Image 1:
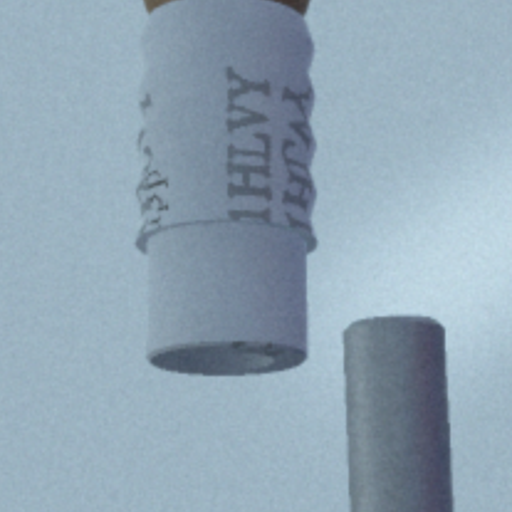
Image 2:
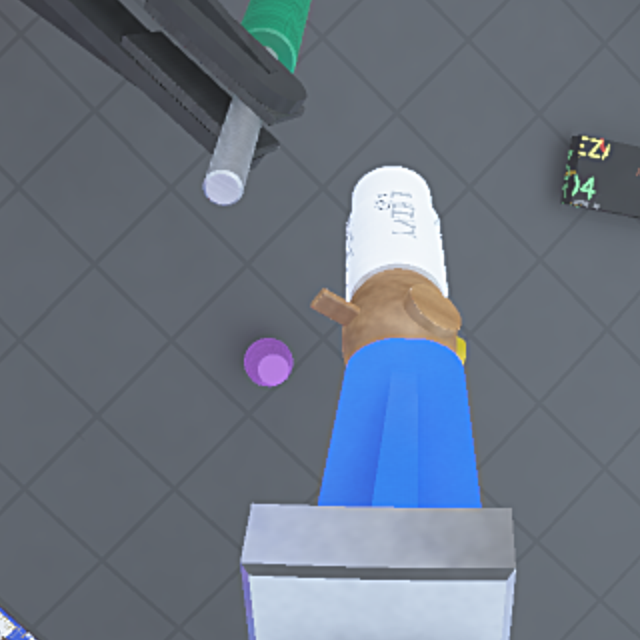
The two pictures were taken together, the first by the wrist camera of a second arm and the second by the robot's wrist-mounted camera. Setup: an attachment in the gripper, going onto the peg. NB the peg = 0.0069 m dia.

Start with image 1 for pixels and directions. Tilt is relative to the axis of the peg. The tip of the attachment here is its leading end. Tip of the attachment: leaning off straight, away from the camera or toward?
Toward
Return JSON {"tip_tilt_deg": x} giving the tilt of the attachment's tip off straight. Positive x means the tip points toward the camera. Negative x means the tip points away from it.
{"tip_tilt_deg": 3.5}
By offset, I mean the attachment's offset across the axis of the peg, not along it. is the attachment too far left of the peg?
yes
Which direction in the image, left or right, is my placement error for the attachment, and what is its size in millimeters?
Left, 12 mm
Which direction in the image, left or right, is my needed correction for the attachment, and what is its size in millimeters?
Right, 12 mm
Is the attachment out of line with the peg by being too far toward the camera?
No
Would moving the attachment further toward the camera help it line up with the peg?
Yes
